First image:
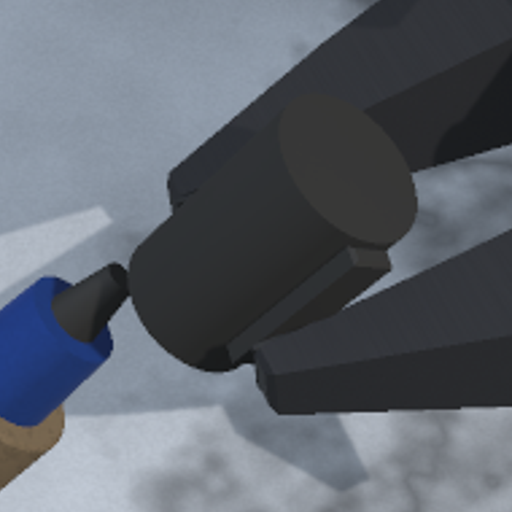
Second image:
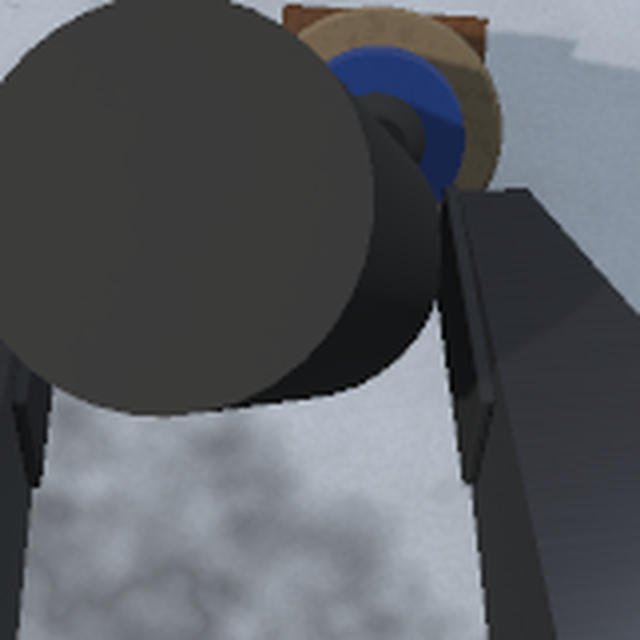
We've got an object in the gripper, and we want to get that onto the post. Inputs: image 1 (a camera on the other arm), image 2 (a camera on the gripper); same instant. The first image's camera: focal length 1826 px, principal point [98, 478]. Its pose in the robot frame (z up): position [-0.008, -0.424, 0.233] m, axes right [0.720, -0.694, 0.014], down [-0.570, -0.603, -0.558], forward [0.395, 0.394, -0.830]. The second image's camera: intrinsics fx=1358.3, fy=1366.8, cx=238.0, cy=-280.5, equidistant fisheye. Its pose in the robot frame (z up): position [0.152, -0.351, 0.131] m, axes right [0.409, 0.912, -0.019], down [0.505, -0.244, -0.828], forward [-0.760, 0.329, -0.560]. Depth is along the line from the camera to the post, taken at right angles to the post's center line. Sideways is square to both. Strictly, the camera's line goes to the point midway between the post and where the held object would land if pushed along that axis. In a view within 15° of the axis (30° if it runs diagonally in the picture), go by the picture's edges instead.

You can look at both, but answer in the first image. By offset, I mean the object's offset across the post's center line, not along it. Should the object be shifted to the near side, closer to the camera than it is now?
Yes
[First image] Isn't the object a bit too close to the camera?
No
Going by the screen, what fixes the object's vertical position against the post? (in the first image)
Bring it higher
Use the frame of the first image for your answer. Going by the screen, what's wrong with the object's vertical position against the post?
It's low
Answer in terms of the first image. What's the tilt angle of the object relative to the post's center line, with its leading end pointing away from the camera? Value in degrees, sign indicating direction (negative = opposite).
15.0
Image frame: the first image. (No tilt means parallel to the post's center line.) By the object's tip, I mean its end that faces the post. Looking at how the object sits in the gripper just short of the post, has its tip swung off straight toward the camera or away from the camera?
Its tip has swung 15.0° away from the camera.
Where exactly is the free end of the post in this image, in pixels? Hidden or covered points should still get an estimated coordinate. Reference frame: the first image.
[122, 276]
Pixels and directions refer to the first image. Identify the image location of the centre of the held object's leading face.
[192, 303]
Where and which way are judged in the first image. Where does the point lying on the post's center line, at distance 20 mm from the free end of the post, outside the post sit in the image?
[232, 180]
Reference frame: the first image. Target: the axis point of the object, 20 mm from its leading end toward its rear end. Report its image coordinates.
[287, 221]
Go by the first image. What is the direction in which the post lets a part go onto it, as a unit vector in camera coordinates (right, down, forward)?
[-0.66, 0.53, 0.53]
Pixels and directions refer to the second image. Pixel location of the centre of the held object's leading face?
[298, 253]
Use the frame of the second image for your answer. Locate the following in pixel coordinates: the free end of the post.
[376, 149]
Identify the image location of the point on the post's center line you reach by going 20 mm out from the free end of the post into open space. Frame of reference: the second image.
[374, 172]
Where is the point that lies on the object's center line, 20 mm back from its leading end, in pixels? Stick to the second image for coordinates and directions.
[222, 225]
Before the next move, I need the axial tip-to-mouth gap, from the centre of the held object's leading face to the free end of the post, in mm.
4
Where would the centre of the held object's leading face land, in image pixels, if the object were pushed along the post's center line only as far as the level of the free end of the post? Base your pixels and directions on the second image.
[301, 245]
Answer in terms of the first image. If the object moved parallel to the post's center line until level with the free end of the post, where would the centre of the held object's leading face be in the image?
[170, 322]
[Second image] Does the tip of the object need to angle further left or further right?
Further left
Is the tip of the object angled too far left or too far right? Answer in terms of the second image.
Too far right
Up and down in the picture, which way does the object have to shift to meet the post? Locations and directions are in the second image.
Up
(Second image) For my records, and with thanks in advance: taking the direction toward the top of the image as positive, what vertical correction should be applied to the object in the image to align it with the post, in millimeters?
+7 mm
